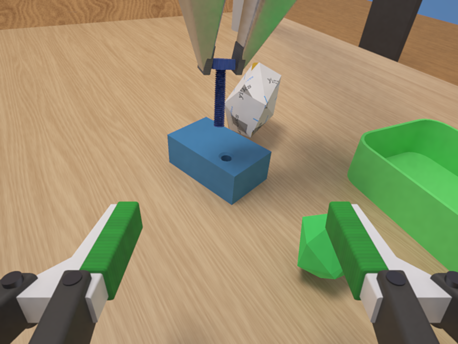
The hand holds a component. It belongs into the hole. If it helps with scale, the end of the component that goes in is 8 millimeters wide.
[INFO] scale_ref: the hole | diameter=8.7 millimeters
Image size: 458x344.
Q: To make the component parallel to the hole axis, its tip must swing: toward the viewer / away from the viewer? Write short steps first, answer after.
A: If it were straight, the component would be seen about 59° from end-on
It's seen about 77° from end-on
Its top leans 77 - 59 = 18° away from the viewer, so its tip points toward the viewer
Answer: away
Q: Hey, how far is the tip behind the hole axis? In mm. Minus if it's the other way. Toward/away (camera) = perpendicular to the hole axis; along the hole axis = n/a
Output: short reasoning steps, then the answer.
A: Tip at (218, 126), hole at (226, 156)
Gap along the axis ≈ 31.3 mm
Pushed straight in, it lands at (217, 161)
Its miss has a component of 5.1 px toward the viewer
Scale that way ≈ 0.77 px/mm
Offset = 5.1 / 0.77 = 6.6 mm
Answer: -6.6
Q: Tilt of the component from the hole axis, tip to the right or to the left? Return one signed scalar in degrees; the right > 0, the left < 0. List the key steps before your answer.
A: Tip at (218, 126)
30 mm back along its center line: (220, 82)
If it were straight, that would be at (220, 86)
The difference has a component of 1.0 px to the left
At about 1.51 px/mm, that's 1.0 / 1.51 = 0.7 mm
Its top leans asin(0.7 / 30) = 1° that way, so its tip points to the right
Answer: +1
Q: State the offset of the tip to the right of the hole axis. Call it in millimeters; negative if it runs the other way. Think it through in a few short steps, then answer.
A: Tip at (218, 126), hole at (226, 156)
Gap along the axis ≈ 31.3 mm
Pushed straight in, it lands at (217, 161)
Its miss has a component of 8.8 px to the left
Scale that way ≈ 1.28 px/mm
Offset = 8.8 / 1.28 = 6.9 mm
Answer: -6.9
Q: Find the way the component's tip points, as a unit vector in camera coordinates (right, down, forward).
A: [-0.05, 0.93, 0.36]
